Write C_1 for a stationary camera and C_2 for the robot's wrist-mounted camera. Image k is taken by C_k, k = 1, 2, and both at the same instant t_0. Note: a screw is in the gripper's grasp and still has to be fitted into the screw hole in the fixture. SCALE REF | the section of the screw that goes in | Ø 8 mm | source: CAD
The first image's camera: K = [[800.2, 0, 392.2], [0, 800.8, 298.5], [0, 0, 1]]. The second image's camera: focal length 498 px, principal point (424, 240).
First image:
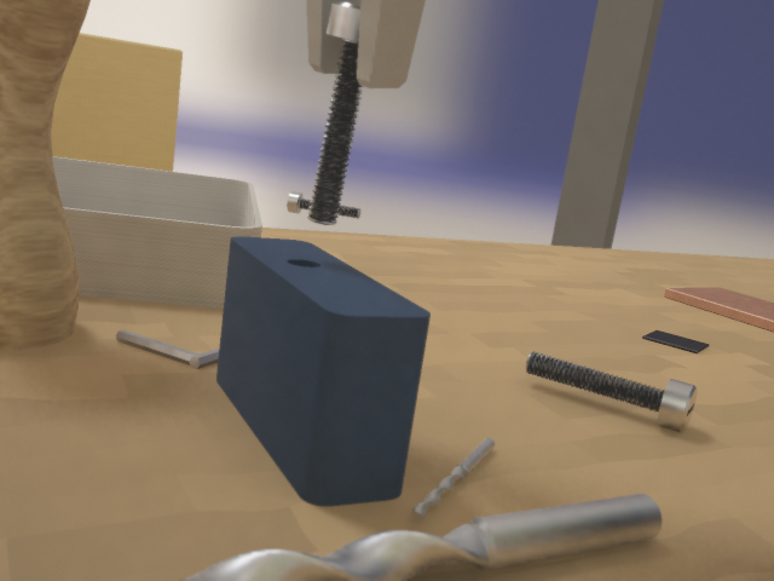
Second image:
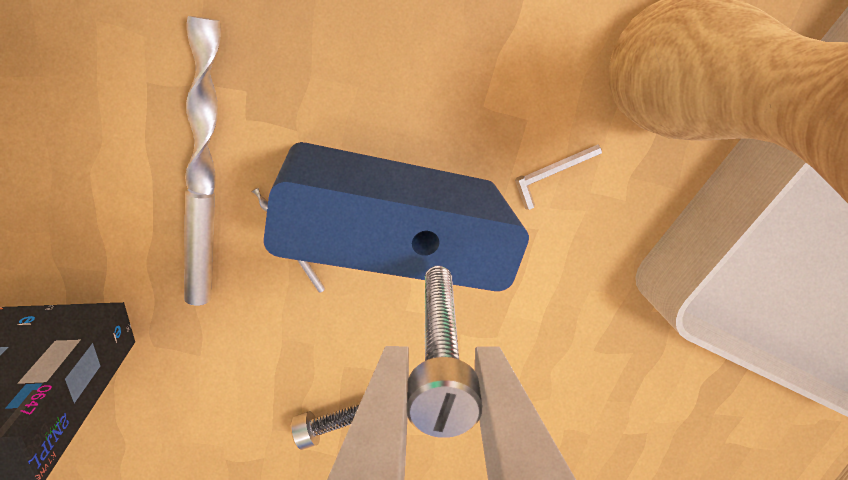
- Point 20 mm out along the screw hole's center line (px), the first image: (313, 184)
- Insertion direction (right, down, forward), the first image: [-0.15, 0.96, 0.23]
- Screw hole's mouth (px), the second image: (425, 243)
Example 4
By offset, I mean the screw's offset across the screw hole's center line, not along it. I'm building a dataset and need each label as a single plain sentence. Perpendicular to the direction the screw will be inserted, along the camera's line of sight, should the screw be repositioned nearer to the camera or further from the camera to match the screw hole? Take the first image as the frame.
It should be repositioned nearer to the camera.
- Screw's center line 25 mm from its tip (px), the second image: (440, 328)
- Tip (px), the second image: (438, 276)
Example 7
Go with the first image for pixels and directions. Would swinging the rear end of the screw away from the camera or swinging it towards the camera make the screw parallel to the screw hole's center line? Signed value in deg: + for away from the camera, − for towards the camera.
5.3
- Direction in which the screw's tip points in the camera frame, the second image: [0.00, -0.44, 0.90]
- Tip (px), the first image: (321, 221)
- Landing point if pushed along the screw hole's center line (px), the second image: (433, 259)
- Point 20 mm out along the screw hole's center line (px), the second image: (434, 276)
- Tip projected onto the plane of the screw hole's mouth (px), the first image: (316, 260)
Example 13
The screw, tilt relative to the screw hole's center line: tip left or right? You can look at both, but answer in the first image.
Left
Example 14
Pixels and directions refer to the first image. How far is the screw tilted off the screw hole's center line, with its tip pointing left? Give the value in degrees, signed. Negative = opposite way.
3.8
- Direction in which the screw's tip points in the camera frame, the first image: [-0.22, 0.93, 0.31]
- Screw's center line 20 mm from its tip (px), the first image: (336, 144)
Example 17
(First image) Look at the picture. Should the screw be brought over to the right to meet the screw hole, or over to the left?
left
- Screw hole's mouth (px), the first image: (303, 263)
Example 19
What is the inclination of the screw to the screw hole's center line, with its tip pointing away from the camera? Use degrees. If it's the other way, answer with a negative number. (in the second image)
1.6
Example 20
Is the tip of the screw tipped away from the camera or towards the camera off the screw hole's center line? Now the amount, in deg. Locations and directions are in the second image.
1.6 degrees away
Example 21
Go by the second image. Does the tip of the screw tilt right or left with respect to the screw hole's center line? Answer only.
Right
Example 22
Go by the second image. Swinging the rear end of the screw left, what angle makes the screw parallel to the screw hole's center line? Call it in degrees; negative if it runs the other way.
-6.3
